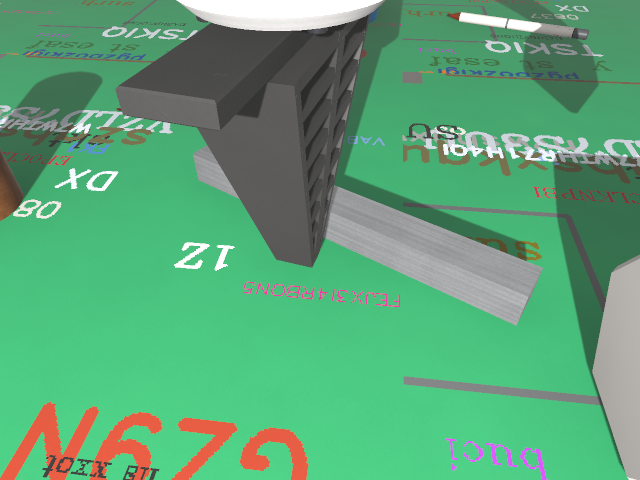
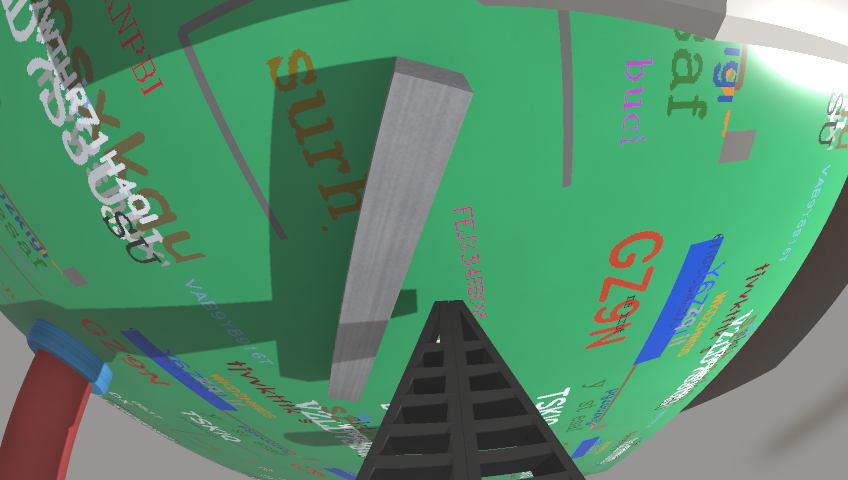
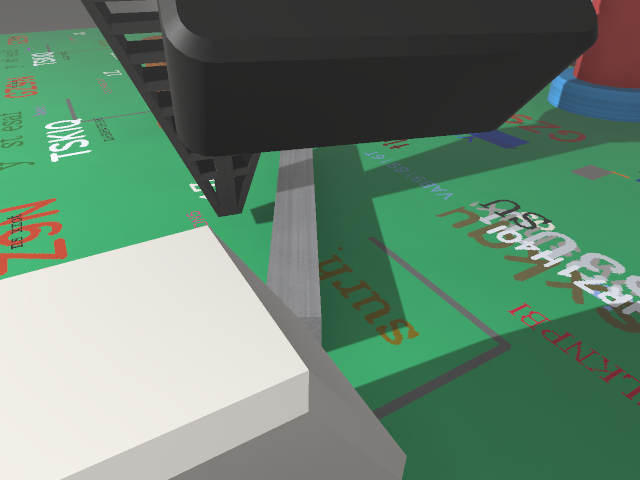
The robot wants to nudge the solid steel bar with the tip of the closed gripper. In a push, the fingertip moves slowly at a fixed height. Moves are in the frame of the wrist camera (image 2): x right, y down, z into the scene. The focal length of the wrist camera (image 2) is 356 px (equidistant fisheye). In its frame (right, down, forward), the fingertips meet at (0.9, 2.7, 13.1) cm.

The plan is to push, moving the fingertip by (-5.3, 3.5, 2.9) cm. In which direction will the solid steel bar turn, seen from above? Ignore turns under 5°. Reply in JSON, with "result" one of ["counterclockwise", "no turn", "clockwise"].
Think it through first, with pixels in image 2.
The push goes from (448, 312) to (332, 369).
In image 2, it goes mostly left.
The center of mass is at (367, 297).
The push's line passes below the center of mass.
Pushing left, below the center of mass, turns it clockwise.
Answer: {"result": "clockwise"}
